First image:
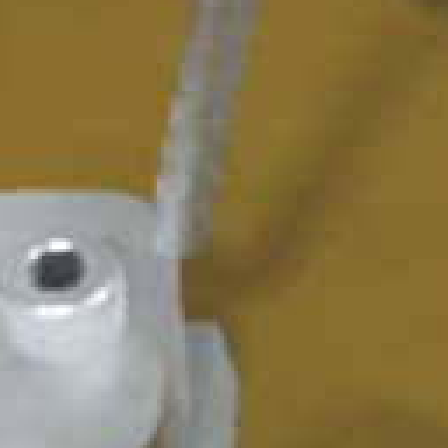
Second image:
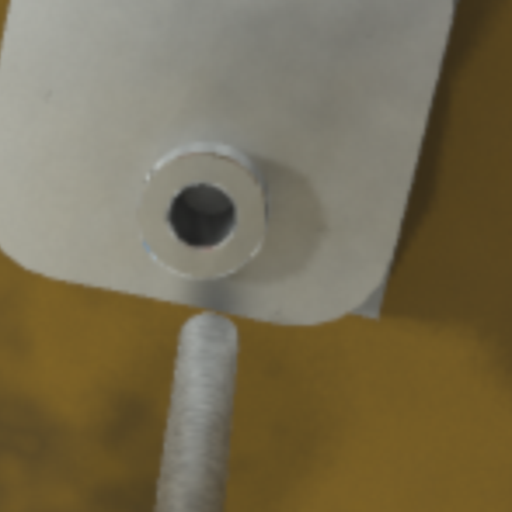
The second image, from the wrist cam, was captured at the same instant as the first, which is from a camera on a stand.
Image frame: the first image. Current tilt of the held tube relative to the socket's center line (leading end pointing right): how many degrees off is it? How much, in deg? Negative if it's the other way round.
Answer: -12.3

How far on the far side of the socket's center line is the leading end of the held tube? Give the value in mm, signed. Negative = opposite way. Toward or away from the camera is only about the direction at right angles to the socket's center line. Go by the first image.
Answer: 1.5

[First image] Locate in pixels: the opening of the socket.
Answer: (57, 266)

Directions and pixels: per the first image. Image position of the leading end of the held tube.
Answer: (176, 238)

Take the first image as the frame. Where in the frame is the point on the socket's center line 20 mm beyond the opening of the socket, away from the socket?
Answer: (38, 139)

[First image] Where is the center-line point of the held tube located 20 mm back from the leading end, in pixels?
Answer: (202, 107)

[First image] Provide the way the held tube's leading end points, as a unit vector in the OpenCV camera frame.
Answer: [-0.06, 0.71, 0.70]

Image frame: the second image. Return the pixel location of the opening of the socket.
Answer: (202, 216)

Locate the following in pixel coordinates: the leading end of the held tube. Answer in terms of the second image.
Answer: (209, 339)

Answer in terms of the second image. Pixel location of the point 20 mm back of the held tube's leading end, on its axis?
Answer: (199, 421)

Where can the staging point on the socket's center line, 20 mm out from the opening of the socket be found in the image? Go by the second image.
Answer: (193, 251)

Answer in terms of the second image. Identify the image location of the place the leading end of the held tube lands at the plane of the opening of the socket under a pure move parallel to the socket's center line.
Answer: (209, 337)

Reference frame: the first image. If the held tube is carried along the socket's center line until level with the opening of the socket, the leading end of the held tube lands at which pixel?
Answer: (177, 243)
